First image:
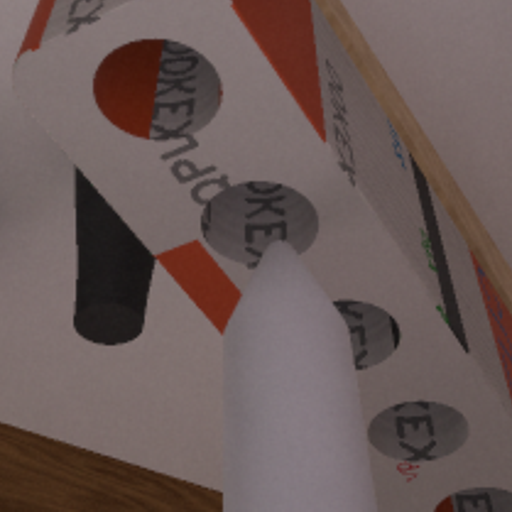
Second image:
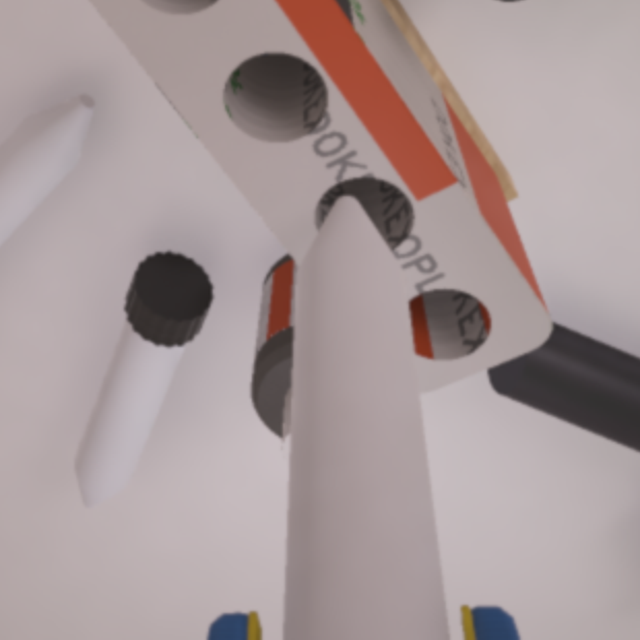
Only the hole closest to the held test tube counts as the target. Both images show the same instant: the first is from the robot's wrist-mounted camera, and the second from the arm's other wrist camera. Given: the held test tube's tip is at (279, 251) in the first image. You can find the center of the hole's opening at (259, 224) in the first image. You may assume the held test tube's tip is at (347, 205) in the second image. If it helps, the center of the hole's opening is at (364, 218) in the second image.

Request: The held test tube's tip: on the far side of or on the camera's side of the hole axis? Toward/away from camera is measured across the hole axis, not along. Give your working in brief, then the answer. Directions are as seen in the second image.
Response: The second image: tip at (347, 205), hole at (364, 218)
The first image: tip at (279, 251), hole at (259, 224)
Let g be the gap along the axis, d the offset away from the second image's camera, and s the offset to the right in the second image
s ≈ -3.1 mm
In the second image it looks -2.4 mm out along the axis: 0.67 g + 0.74 d + 0.01 s = -2.4
In the first image it looks 4.0 mm out along the axis: 0.75 g - 0.66 d + 0.02 s = 4.0
Solving: g = 1.4 mm, d = -4.5 mm
Final answer: Camera's side

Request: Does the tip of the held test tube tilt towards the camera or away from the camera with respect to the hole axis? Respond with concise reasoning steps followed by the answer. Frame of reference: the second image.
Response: Tip at (347, 205)
50 mm back along its center line: (360, 511)
If it were straight, that would be at (370, 492)
The difference has a component of 19.6 px away from the camera
At about 5.47 px/mm, that's 19.6 / 5.47 = 3.6 mm
Its back end leans asin(3.6 / 50) = 4° that way, so its tip points towards the camera
Final answer: Towards

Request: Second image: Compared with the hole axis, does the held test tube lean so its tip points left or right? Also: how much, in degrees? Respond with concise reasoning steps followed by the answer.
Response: Tip at (347, 205)
50 mm back along its center line: (360, 511)
If it were straight, that would be at (370, 492)
The difference has a component of 11.9 px left
At about 7.94 px/mm, that's 11.9 / 7.94 = 1.5 mm
Its back end leans asin(1.5 / 50) = 2° that way, so its tip points right
Final answer: Right, 2°
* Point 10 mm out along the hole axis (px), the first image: (260, 277)
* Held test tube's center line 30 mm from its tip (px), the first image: (293, 429)
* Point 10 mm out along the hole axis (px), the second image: (368, 258)
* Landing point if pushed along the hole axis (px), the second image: (346, 199)
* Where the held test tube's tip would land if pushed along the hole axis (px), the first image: (279, 244)

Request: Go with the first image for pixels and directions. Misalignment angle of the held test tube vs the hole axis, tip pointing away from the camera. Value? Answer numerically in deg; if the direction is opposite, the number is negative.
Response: 4

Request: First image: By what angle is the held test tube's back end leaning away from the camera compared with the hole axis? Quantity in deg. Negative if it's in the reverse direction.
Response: -4

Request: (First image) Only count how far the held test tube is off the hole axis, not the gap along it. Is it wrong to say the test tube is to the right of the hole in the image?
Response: No

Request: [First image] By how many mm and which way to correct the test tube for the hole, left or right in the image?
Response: 3.1 mm left
